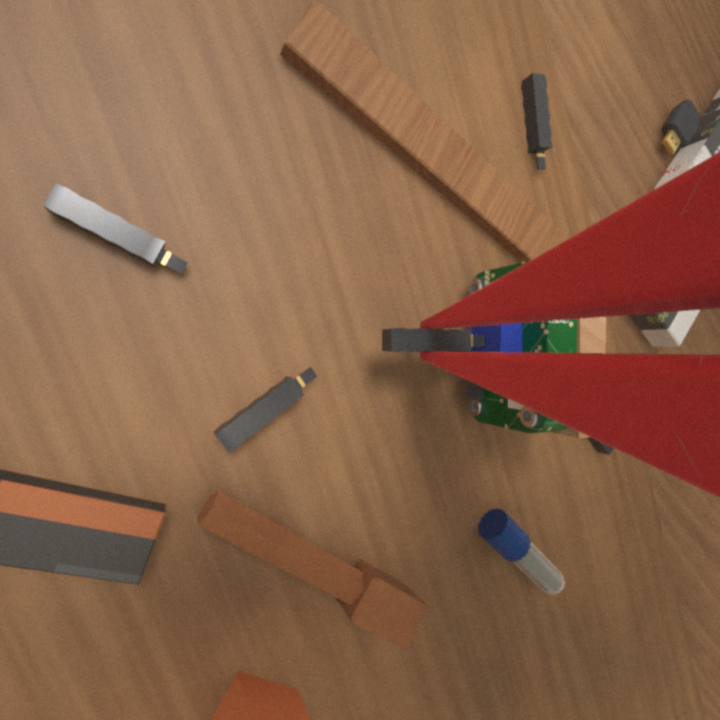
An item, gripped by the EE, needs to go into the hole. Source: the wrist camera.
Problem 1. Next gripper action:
It's lined up and straight, so push it straight in.
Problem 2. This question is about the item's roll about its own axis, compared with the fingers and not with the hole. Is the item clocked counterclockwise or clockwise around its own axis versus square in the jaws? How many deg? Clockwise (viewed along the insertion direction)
Unclear from this view: somewhere between 23.0 degrees clockwise and 8.0 degrees counterclockwise. A closer look or another angle would help.
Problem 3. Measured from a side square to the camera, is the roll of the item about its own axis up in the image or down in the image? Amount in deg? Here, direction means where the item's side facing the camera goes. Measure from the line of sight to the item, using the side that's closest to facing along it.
Can't tell exactly from this view: probably between 22.0 degrees up and 9.0 degrees down. I'd look again from closer, or from another side.
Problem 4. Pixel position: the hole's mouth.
x=484, y=341
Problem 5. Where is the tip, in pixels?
x=484, y=340
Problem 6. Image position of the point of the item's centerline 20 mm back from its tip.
x=429, y=340
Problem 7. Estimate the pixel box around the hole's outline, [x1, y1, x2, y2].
[482, 334, 485, 348]
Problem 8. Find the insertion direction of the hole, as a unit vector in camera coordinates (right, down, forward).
[0.92, -0.01, 0.40]
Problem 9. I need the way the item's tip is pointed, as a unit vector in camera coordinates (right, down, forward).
[0.92, -0.01, 0.40]
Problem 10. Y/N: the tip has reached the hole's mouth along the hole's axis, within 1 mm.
Yes
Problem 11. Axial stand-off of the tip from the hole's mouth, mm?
0.2 mm
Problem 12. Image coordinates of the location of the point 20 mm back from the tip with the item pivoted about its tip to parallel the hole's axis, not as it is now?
x=429, y=340
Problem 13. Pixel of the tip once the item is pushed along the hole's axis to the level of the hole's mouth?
x=484, y=340
